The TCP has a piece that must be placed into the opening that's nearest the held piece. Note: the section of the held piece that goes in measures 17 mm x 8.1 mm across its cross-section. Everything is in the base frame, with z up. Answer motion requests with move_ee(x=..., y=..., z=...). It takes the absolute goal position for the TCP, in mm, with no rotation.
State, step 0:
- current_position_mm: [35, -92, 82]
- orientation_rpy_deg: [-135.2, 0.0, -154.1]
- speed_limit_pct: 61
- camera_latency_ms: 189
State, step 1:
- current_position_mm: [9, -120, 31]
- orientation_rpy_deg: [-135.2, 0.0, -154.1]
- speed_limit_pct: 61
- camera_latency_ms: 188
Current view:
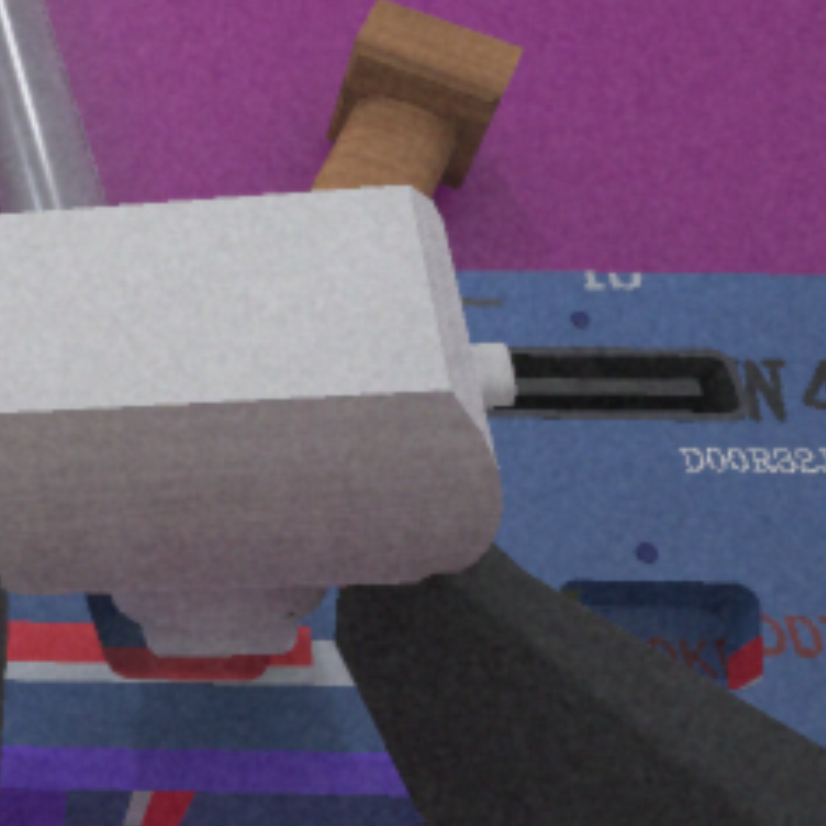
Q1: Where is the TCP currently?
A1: [9, -120, 31]
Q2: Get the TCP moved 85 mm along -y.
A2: move_ee(x=9, y=-205, z=31)
